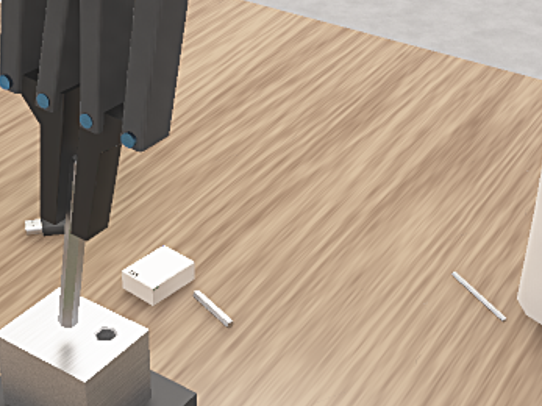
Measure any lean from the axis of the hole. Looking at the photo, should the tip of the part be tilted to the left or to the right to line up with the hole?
To the right.

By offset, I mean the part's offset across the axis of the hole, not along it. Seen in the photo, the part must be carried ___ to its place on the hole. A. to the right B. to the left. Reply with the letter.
A

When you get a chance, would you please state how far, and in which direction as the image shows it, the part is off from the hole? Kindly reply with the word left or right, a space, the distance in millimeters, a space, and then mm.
left 12.8 mm
